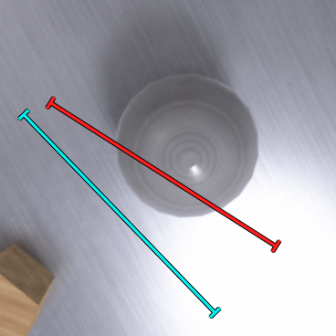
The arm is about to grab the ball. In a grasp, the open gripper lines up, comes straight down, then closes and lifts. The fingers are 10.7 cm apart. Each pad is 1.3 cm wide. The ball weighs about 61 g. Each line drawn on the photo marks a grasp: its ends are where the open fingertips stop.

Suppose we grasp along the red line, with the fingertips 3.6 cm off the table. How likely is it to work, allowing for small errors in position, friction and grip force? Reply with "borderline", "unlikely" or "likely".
likely
